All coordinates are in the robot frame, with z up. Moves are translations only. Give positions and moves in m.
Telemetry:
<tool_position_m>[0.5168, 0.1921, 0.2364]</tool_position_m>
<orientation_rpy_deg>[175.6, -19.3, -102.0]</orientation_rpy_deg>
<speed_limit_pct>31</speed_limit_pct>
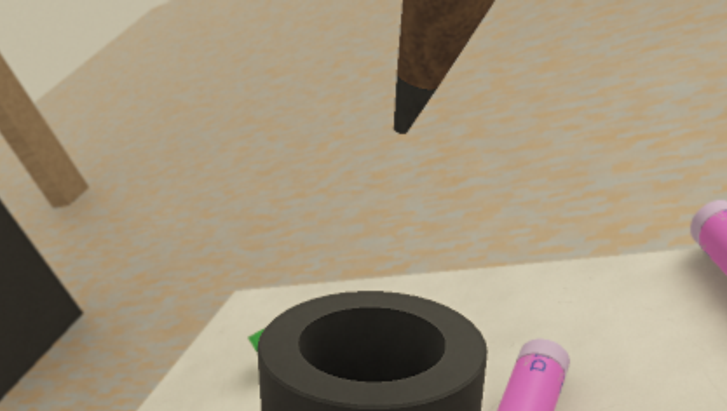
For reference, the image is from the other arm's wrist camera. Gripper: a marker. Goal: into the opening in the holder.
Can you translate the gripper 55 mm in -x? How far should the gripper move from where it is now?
[-0.0550, 0.0000, 0.0000]
